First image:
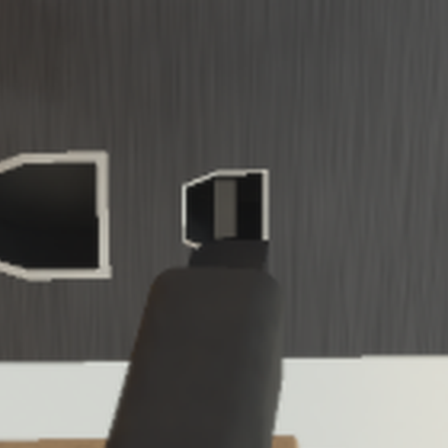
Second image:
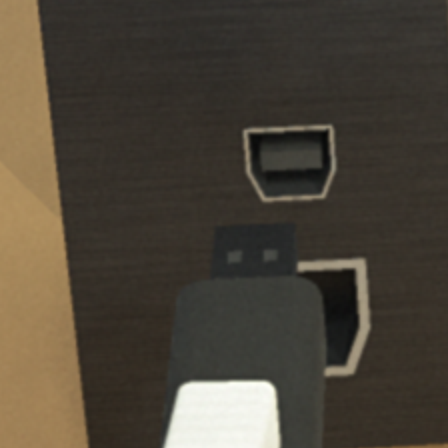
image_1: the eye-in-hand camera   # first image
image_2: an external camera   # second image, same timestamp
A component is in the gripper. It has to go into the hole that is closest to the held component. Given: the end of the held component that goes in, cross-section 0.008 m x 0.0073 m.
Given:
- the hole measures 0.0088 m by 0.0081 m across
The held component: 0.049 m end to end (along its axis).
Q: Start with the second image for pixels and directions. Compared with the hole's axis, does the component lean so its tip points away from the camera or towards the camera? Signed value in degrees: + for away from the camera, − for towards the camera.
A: -7
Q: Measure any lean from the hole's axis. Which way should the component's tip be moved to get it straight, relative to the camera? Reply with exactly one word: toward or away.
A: away
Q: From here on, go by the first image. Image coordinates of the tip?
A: (230, 276)
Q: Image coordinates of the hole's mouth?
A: (225, 212)
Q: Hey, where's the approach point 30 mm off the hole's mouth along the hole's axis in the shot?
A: (232, 352)
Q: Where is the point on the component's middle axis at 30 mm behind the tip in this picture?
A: (194, 435)
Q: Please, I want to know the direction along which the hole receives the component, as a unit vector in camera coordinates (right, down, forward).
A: [0.08, -0.56, 0.83]
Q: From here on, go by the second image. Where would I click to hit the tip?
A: (258, 252)
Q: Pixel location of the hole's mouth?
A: (290, 163)
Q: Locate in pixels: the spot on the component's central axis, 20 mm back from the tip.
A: (248, 374)
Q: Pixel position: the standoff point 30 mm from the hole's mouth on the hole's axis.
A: (279, 302)
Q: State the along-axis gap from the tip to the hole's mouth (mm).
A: 19.5 mm
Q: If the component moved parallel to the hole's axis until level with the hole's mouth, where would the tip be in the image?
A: (266, 164)
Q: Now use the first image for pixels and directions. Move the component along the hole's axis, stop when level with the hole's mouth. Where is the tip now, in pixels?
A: (225, 190)
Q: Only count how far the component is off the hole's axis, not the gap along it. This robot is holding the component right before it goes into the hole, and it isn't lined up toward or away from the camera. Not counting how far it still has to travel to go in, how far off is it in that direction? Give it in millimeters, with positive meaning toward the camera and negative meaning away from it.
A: +2.5 mm
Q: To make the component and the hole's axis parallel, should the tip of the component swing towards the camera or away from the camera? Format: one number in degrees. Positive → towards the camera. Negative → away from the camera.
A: 1
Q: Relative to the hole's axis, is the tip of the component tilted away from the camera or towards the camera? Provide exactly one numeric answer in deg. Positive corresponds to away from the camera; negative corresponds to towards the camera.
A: 1
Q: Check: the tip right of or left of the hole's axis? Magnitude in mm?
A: Right, 0.2 mm
